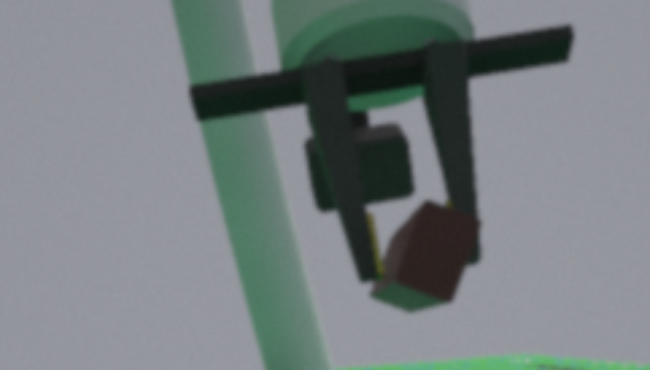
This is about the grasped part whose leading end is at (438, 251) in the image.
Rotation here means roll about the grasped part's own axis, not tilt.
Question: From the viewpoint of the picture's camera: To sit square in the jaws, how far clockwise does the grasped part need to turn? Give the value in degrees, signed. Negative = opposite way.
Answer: -30
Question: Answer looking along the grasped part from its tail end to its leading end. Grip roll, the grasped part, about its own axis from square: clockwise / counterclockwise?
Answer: counterclockwise
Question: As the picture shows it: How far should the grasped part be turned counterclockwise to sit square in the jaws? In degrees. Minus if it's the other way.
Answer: 30
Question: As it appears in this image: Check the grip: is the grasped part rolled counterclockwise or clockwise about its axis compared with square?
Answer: clockwise
